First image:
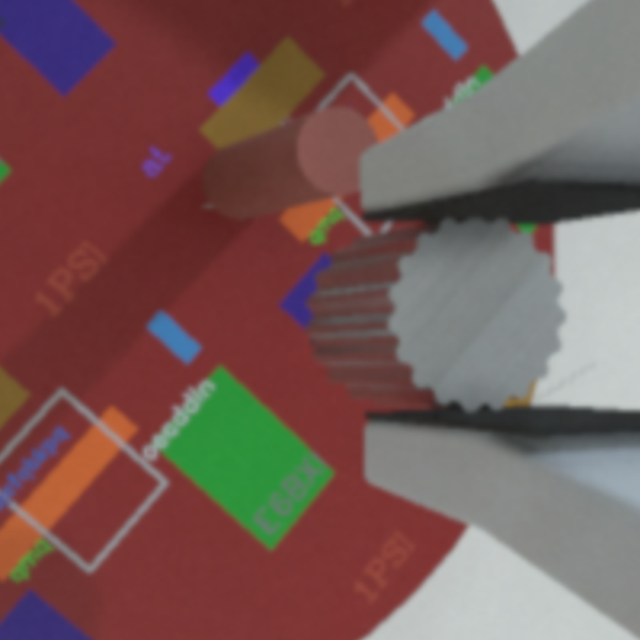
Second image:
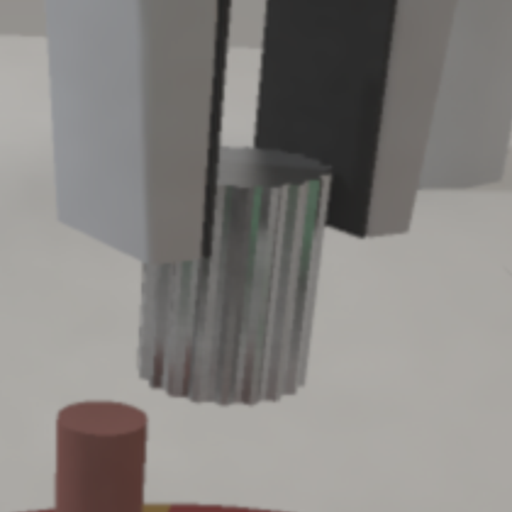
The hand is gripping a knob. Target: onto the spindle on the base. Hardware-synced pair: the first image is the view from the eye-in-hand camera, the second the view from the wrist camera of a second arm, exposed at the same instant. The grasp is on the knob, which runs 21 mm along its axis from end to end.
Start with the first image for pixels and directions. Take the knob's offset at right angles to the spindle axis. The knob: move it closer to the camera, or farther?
Closer
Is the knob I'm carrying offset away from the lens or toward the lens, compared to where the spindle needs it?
It's offset away from the lens.
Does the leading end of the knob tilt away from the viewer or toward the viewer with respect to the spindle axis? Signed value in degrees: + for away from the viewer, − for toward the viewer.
1
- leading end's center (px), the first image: (387, 319)
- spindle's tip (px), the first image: (339, 150)
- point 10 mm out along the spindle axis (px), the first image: (378, 138)
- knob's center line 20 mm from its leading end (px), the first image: (472, 313)
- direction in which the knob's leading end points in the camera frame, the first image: [-0.44, 0.03, 0.90]
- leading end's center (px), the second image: (221, 373)
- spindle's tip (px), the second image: (102, 417)
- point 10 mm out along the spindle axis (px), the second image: (106, 317)
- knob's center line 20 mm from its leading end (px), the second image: (238, 180)
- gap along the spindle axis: 0 mm
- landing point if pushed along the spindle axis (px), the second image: (220, 376)
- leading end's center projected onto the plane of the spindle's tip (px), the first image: (386, 319)
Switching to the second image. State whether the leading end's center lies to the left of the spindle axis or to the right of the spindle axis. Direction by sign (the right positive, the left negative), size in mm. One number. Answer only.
12
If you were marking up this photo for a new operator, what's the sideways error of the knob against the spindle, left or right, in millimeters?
Right, 12 mm
